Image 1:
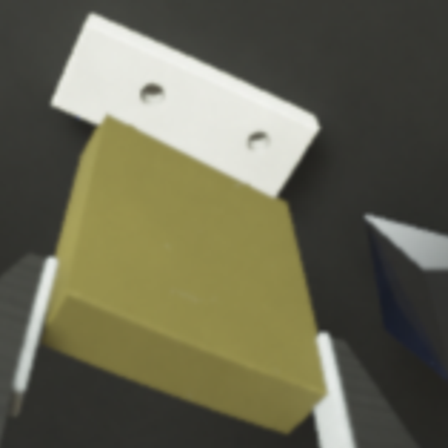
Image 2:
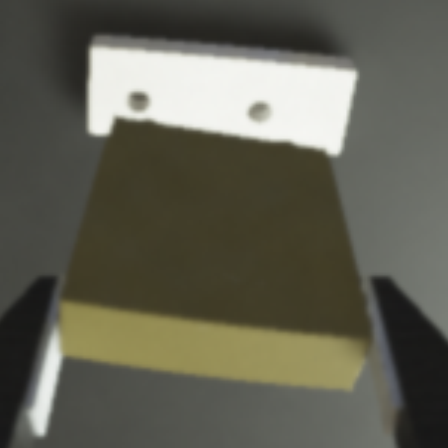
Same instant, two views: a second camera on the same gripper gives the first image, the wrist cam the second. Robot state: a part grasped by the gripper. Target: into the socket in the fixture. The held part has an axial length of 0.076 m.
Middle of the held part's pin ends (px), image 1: [186, 163]
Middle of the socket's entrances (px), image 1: [206, 118]
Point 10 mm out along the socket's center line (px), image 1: [207, 133]
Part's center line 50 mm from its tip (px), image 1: [187, 280]
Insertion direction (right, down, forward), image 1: [0.00, -0.49, 0.87]
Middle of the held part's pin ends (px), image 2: [217, 138]
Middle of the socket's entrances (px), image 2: [199, 107]
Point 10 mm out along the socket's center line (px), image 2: [198, 122]
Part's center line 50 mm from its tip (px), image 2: [215, 257]
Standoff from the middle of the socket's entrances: 25.7 mm
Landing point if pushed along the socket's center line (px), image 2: [216, 96]
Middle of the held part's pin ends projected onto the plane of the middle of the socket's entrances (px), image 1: [186, 122]
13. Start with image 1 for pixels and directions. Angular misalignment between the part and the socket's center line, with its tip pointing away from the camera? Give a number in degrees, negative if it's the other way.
-1
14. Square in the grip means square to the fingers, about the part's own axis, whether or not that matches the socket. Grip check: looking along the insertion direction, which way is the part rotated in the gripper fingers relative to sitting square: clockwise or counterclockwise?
Clockwise
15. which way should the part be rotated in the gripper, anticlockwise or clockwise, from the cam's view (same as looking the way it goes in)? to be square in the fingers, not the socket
anticlockwise
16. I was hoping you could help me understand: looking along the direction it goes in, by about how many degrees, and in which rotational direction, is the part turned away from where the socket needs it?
4° clockwise
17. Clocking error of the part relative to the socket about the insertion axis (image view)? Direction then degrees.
CW 4 deg
